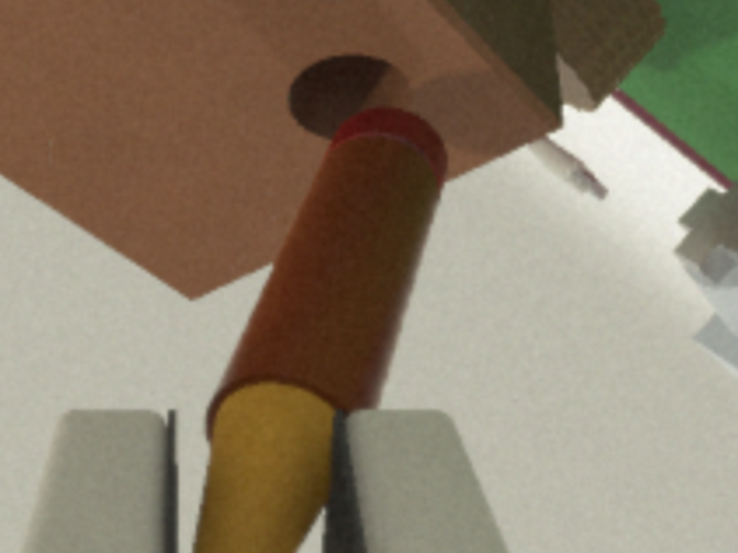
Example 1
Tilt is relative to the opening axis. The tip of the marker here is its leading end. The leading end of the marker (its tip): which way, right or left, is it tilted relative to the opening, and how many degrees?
Right, 11°
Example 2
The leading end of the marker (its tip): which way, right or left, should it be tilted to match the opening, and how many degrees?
Left, 11°
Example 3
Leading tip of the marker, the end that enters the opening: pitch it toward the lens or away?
Toward the lens
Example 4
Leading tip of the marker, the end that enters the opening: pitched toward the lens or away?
Away
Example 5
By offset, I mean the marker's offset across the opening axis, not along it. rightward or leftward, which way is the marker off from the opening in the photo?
rightward
